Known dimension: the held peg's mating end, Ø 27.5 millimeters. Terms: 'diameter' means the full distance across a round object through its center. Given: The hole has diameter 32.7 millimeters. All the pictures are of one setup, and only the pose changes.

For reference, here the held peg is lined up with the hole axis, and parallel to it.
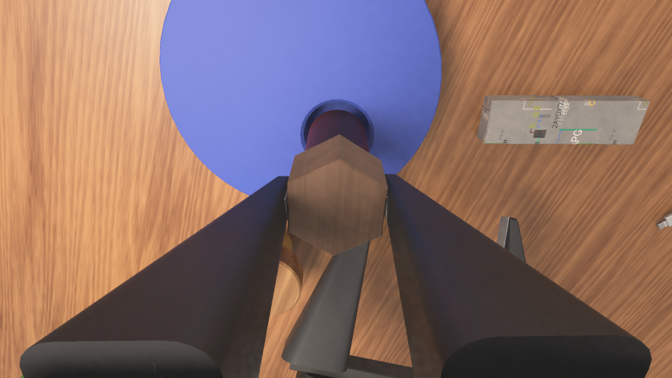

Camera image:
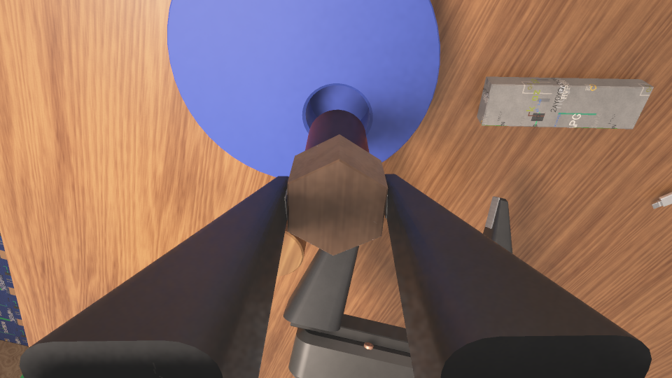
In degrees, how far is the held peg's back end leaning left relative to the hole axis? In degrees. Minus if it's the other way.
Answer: -2
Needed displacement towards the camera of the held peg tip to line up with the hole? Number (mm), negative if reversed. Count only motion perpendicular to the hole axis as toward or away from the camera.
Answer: 3
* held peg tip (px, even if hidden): (337, 136)
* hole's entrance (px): (337, 117)

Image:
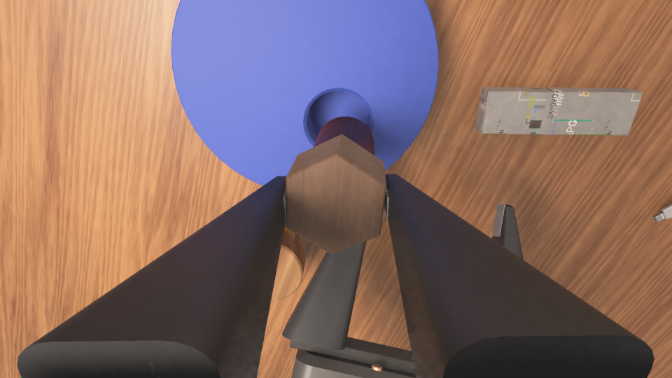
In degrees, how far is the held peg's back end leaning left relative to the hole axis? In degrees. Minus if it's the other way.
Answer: 3
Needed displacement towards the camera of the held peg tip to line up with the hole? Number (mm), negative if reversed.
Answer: 6
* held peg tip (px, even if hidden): (345, 143)
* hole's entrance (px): (338, 123)

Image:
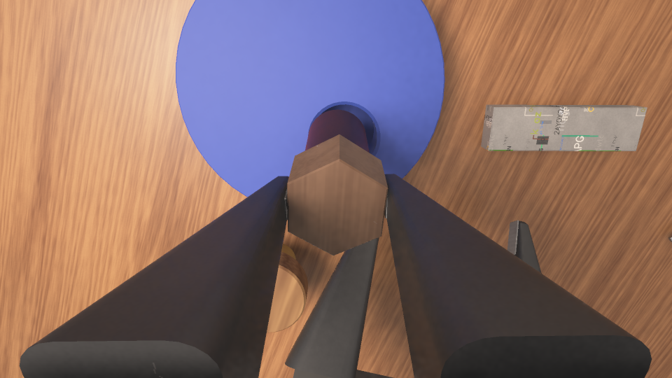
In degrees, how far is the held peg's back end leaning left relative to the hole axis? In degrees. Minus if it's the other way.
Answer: 0
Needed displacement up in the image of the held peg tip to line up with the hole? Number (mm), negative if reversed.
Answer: -2
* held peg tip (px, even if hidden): (337, 136)
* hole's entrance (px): (344, 138)

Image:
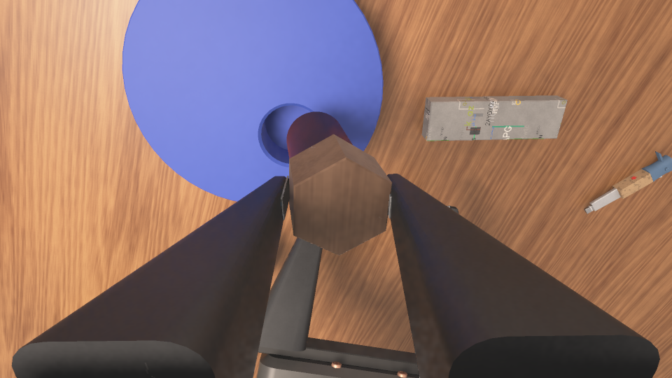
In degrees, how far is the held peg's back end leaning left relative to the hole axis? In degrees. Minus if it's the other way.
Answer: -7
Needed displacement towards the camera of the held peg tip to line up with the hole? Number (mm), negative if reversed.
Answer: -6
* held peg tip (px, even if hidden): (315, 138)
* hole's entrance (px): (292, 136)

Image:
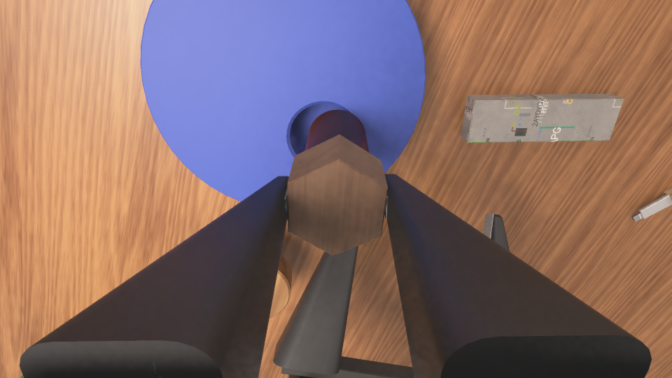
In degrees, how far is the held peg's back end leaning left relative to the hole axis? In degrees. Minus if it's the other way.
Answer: 3
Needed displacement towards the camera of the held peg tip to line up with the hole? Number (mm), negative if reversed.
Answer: 0
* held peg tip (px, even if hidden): (337, 136)
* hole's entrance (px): (323, 137)

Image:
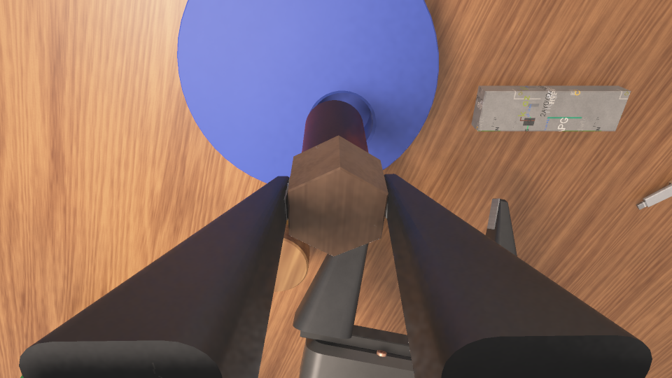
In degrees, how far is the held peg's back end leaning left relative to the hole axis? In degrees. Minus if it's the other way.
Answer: -1
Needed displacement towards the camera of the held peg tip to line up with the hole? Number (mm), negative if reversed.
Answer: -6
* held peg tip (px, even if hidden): (334, 126)
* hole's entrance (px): (341, 124)

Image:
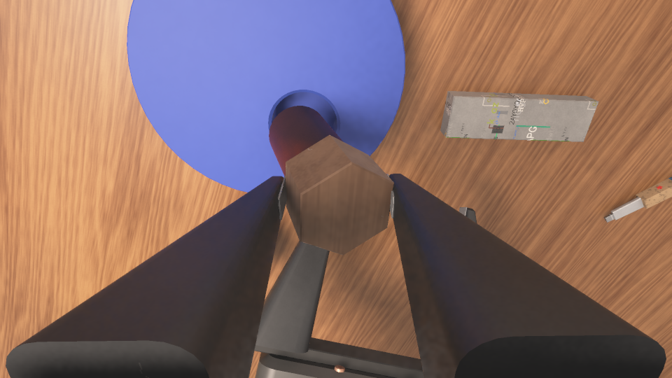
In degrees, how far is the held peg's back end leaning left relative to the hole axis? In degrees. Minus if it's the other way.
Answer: -17
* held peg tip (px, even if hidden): (297, 132)
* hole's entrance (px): (304, 125)
